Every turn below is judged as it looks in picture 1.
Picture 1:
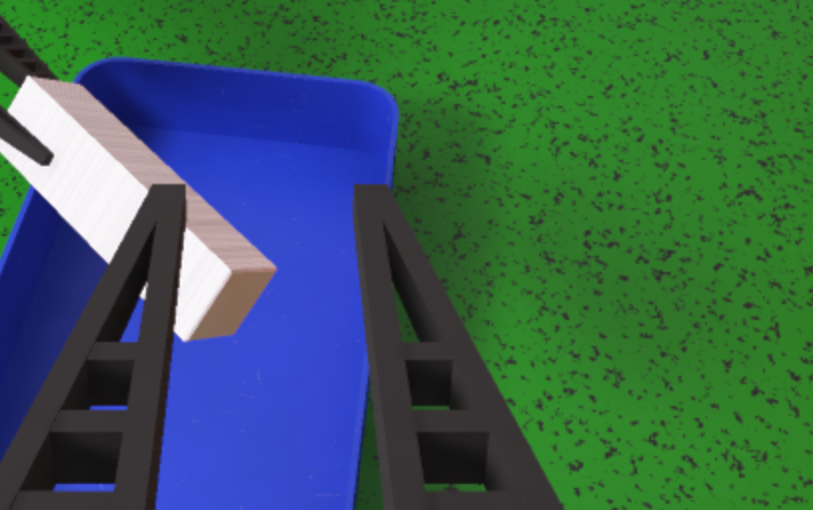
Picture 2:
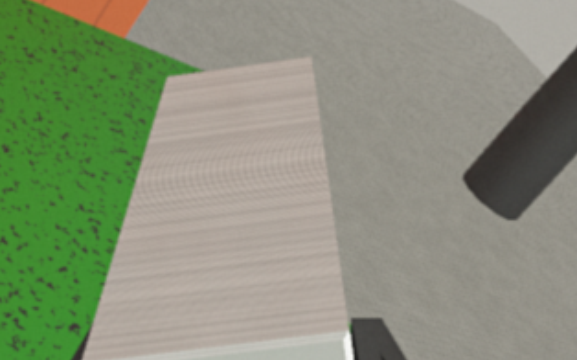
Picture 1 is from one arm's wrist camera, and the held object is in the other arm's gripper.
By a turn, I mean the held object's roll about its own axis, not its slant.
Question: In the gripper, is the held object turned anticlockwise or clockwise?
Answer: Clockwise

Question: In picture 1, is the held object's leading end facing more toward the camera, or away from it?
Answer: Toward

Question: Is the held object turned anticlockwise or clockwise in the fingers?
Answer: Clockwise
